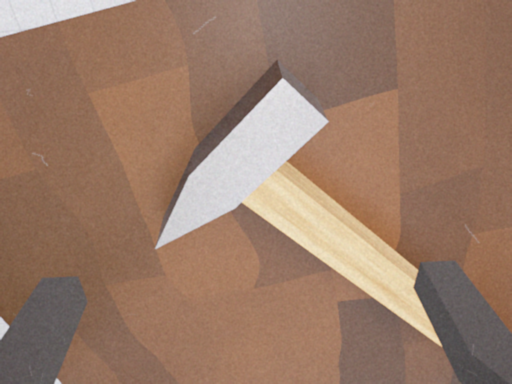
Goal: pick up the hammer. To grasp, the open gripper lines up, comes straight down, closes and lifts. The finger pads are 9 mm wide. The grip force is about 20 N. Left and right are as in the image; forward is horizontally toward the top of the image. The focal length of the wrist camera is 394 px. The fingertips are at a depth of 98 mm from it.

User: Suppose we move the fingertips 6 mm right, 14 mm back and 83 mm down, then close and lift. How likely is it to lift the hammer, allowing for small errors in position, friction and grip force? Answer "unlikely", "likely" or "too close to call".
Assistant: likely
